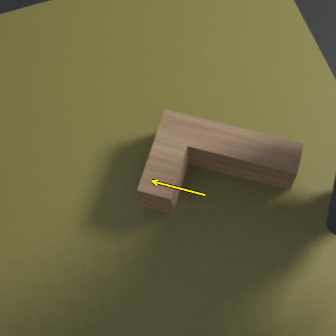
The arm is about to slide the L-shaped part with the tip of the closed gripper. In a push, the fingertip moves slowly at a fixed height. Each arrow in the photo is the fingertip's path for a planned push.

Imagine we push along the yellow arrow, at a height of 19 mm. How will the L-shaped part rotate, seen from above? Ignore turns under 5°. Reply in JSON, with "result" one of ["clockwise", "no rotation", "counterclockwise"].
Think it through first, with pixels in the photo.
The push goes from (204, 194) to (152, 181).
In the photo, it goes mostly left.
The center of mass is at (210, 157).
The push's line passes below the center of mass.
Pushing left, below the center of mass, turns it clockwise.
Answer: {"result": "clockwise"}
